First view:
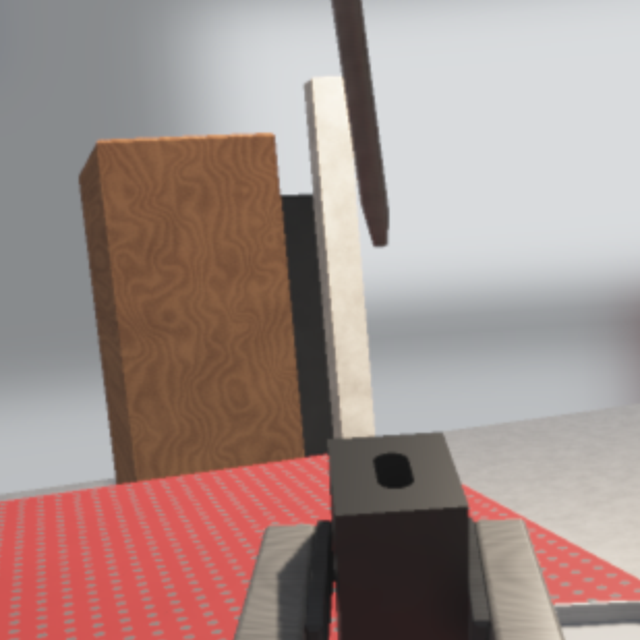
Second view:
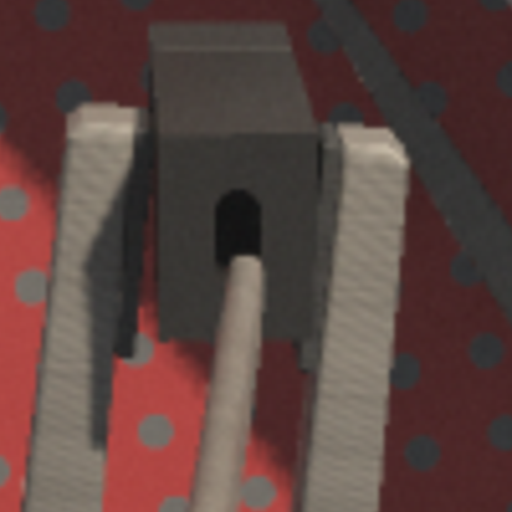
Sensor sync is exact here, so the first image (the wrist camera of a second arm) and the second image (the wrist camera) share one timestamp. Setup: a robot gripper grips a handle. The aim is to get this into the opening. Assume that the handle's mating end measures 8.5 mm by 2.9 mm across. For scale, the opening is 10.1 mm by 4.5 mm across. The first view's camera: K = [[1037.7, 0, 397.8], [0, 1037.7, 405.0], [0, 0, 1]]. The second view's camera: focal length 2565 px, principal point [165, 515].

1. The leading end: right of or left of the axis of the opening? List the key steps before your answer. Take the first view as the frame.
Leading end at [379, 240], opening at [393, 470]
Gap along the axis ≈ 27.9 mm
Pushed straight in, it lands at [385, 455]
Its miss has a component of 7.4 px left
Scale that way ≈ 7.96 px/mm
Offset = 7.4 / 7.96 = 0.9 mm
So: left

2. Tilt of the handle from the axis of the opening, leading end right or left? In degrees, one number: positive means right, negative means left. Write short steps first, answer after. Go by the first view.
Leading end at [379, 240]
20 mm back along its center line: [354, 64]
If it were straight, that would be at [373, 61]
The difference has a component of 18.9 px left
At about 9.19 px/mm, that's 18.9 / 9.19 = 2.1 mm
Its back end leans asin(2.1 / 20) = 6° that way, so its leading end points right
So: +6

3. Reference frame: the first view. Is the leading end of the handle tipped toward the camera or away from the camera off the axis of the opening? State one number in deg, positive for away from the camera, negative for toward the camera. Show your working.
If it were straight, the handle would be seen about 76° from end-on
It's seen about 72° from end-on
Its back end leans 76 - 72 = 4° toward the camera, so its leading end points away from the camera
So: +4

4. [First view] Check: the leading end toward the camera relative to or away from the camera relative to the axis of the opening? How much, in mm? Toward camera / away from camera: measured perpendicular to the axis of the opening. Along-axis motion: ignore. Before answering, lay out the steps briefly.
The first view: leading end at [379, 240], opening at [393, 470]
The second view: leading end at [247, 284], opening at [237, 239]
Let g be the gap along the axis, d the offset away from the first view's camera, and s the offset to the right in the first view
s ≈ -0.9 mm
In the first view it looks 26.8 mm out along the axis: 0.89 g + 0.45 d = 26.8
In the second view it looks 4.0 mm out along the axis: 0.29 g - 0.92 d + 0.25 s = 4.0
Solving: g = 28.0 mm, d = 4.2 mm
So: away, 4.2 mm

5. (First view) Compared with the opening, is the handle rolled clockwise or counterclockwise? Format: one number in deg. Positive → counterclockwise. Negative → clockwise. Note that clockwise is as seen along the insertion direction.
0
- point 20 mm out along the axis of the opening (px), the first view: [389, 315]
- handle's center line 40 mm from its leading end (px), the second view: [217, 485]
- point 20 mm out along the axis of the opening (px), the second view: [248, 303]
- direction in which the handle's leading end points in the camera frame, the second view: [0.08, -0.45, 0.89]
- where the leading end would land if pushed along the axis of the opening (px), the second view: [232, 196]

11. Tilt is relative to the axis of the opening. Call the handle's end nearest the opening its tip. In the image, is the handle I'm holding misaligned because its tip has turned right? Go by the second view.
Yes
